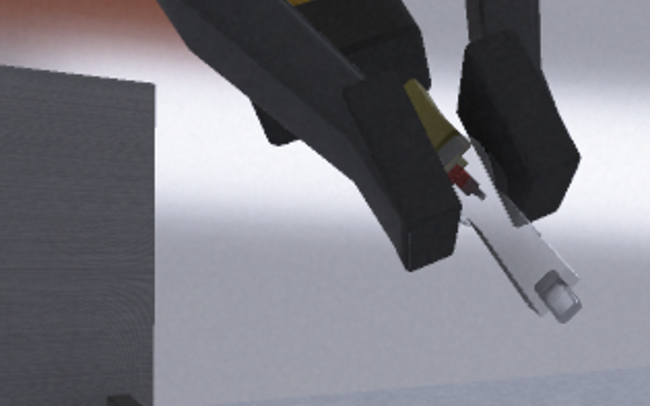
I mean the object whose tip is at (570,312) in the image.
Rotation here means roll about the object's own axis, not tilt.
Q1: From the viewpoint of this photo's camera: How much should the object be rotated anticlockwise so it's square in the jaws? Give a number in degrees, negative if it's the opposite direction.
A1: -30
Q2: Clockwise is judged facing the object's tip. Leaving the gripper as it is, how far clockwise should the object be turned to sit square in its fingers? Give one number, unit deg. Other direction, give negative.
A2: 30
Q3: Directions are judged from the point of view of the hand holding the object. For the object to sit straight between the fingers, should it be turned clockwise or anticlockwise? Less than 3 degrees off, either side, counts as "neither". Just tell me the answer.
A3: Anticlockwise
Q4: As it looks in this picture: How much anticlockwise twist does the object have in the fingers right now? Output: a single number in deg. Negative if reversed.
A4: 30
